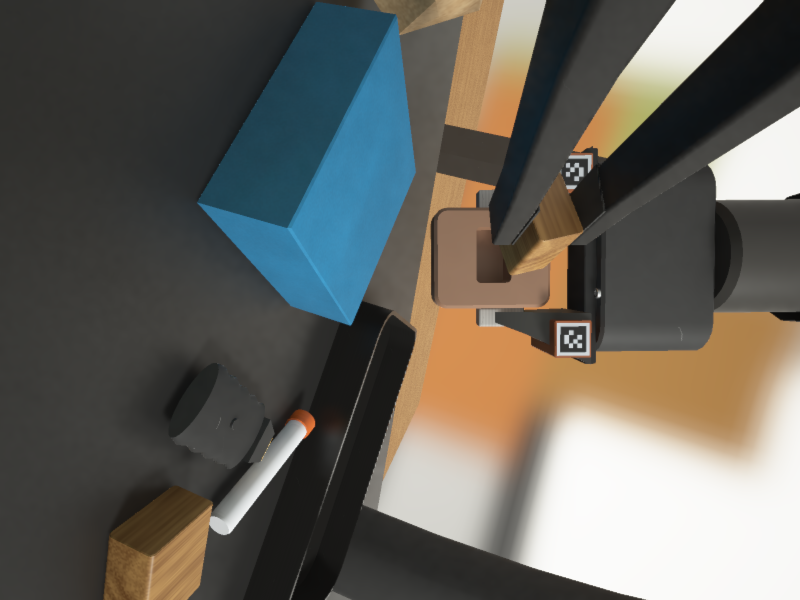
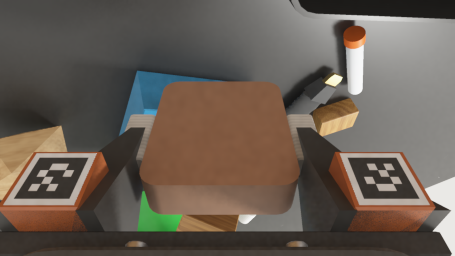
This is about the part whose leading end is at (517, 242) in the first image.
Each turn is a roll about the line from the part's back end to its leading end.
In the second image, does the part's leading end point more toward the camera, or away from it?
Toward

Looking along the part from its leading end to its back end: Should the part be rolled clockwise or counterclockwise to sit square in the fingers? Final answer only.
Counterclockwise
